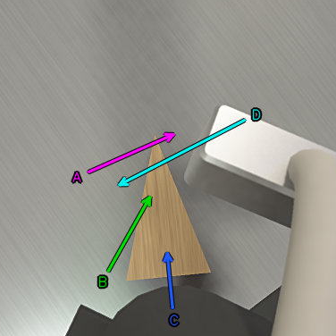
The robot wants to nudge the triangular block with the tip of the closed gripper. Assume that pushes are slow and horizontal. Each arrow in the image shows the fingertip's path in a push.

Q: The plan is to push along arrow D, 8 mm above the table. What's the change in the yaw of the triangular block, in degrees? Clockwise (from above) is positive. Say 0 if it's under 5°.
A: -41
